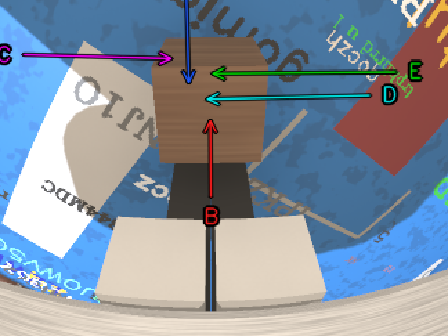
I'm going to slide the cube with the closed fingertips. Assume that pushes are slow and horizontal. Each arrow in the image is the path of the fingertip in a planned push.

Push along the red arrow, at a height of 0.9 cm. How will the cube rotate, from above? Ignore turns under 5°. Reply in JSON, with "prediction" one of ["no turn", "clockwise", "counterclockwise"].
{"prediction": "no turn"}
